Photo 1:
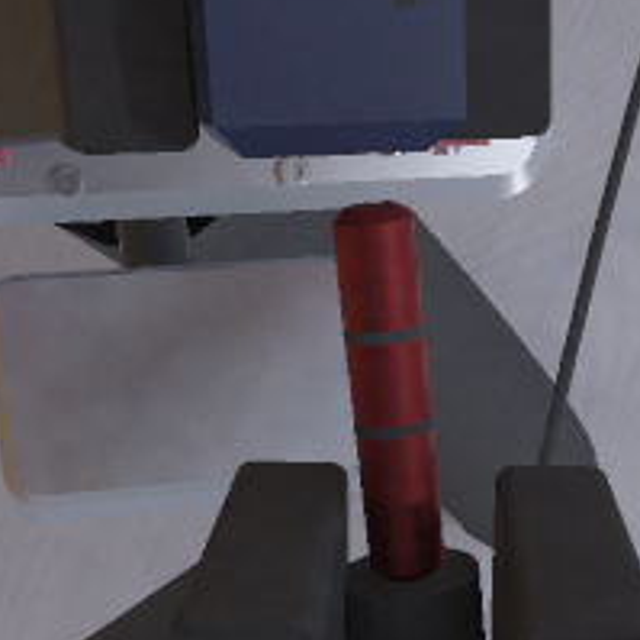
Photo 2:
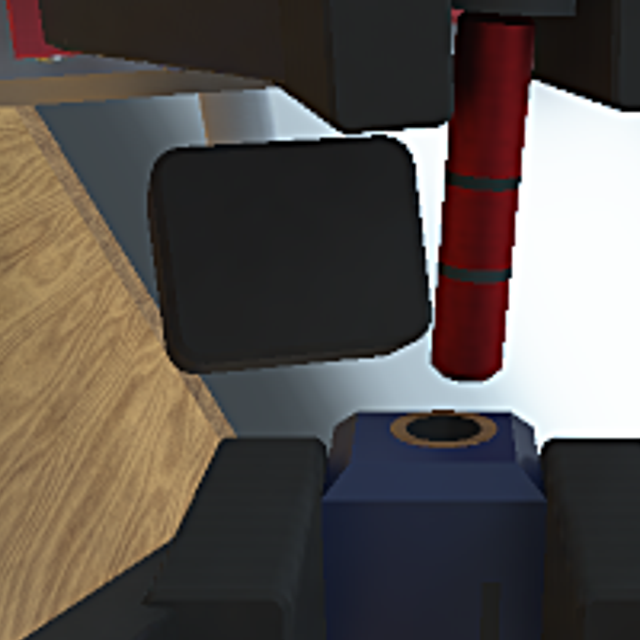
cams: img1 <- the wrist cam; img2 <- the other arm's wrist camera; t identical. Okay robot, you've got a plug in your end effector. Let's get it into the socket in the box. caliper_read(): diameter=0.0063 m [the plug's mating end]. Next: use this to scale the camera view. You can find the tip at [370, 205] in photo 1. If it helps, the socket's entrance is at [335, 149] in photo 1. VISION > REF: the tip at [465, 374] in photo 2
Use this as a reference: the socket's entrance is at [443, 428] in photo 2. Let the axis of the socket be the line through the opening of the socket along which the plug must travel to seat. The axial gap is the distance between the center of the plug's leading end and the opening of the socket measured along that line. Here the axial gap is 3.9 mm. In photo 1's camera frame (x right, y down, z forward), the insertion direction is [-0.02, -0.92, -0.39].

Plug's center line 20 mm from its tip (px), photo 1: [396, 458]
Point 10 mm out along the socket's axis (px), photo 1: [340, 282]
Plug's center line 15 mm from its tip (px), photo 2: [480, 201]
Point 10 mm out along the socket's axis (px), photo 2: [443, 316]
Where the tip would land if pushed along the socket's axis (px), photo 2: [464, 416]
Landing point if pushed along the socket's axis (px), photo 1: [369, 151]

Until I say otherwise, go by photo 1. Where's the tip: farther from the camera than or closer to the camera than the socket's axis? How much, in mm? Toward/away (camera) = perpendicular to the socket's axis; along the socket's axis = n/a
2.6 mm closer

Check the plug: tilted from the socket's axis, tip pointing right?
No

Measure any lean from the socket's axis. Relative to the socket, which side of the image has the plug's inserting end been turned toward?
Left

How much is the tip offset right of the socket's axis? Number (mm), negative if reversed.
+2.5

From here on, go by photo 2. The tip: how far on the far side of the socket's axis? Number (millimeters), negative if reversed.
+3.1

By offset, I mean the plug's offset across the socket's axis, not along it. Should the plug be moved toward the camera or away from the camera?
toward the camera
